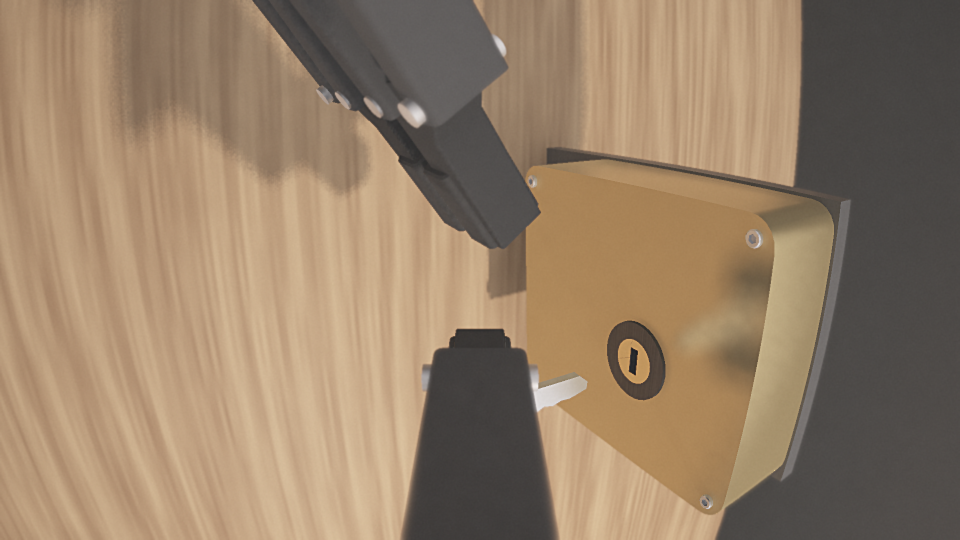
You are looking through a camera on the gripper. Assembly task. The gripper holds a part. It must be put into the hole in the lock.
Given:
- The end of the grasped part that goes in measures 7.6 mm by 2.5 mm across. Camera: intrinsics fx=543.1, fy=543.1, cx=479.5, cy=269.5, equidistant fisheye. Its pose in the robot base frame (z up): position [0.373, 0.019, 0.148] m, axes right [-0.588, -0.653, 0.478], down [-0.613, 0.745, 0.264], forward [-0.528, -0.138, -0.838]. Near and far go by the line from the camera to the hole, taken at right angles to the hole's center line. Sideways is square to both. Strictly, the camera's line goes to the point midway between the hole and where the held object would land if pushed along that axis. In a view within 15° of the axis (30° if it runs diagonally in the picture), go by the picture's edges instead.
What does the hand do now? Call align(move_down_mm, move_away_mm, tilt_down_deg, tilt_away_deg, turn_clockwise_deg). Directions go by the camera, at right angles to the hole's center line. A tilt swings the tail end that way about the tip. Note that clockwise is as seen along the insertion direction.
align(-0.7, -0.9, 2, 1, -3)

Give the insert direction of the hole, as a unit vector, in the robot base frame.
[-0.64, -0.77, 0.00]

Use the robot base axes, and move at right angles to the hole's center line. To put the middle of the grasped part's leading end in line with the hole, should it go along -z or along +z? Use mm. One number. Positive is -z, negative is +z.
0

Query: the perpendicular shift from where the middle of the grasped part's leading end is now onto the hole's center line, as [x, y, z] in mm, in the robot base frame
[0.9, -0.7, 0.3]

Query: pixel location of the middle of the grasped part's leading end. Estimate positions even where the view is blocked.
[584, 382]

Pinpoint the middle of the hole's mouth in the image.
[633, 361]

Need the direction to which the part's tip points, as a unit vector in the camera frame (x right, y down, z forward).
[0.88, -0.15, 0.46]

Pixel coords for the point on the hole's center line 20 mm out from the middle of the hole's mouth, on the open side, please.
[579, 381]

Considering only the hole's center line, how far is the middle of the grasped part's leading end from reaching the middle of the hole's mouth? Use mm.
18 mm

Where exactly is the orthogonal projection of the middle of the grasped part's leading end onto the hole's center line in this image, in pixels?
[585, 379]

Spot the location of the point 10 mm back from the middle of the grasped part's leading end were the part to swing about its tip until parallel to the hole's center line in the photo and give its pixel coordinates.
[554, 393]

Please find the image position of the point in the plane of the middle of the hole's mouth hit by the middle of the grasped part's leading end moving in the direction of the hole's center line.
[632, 364]
